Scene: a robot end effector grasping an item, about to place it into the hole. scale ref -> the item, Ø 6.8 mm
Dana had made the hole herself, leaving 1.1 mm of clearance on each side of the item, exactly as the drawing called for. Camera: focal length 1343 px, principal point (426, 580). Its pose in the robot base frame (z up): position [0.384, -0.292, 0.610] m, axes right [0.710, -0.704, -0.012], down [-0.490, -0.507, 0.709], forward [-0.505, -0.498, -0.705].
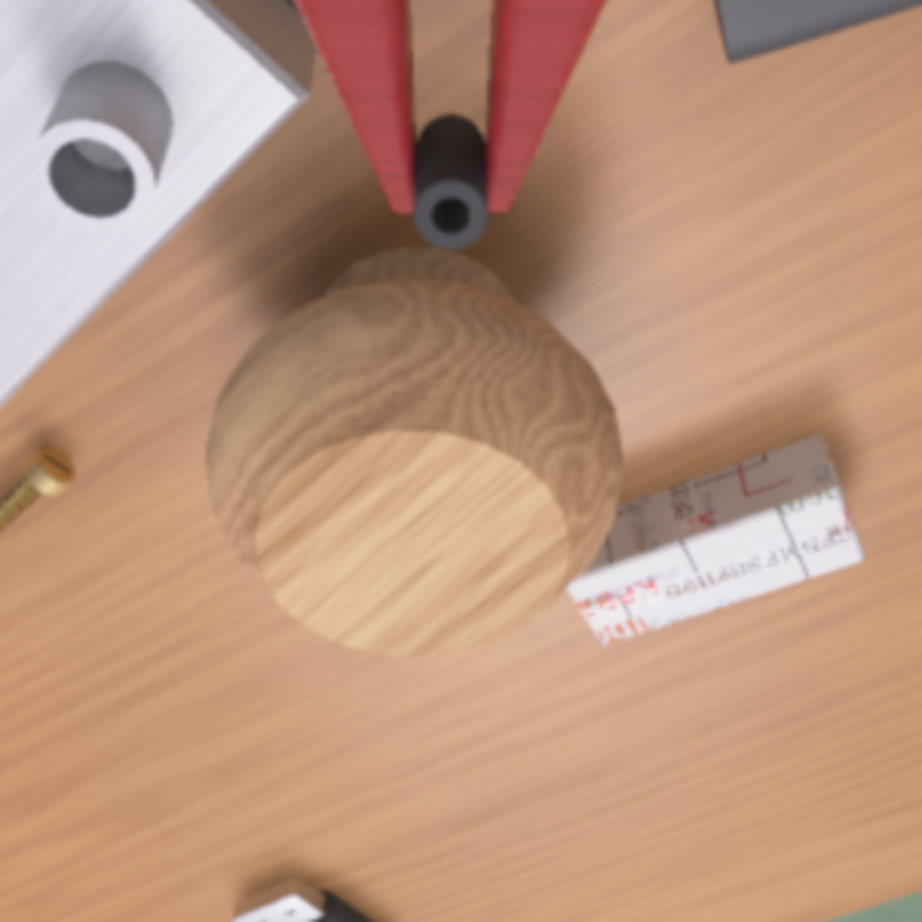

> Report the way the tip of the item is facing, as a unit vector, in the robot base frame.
[-0.05, -0.05, -1.00]

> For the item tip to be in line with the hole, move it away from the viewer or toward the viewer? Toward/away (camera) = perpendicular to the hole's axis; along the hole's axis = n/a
Away

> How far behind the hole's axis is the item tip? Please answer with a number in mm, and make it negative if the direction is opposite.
-13.4
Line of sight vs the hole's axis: 32 degrees
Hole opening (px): (92, 179)

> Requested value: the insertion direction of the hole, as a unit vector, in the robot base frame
[0.00, 0.00, -1.00]
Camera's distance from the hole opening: 14.6 cm
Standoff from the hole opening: 1.3 mm
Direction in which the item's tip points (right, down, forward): [0.01, -0.66, 0.75]

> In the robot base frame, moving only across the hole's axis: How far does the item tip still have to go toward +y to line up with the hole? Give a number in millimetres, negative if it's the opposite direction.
22.4

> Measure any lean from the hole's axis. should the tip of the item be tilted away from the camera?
no

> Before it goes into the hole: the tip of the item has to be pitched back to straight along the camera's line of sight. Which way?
Toward the lens
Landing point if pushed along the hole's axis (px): (450, 141)

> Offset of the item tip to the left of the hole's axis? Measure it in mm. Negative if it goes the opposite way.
-33.9

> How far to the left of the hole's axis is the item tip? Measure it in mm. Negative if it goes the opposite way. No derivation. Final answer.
-33.9
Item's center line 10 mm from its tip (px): (450, 192)
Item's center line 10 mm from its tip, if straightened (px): (450, 199)
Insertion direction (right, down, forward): [0.01, -0.71, 0.70]
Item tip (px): (450, 147)

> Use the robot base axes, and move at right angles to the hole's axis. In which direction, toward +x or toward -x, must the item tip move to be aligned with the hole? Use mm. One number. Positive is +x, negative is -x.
-28.7
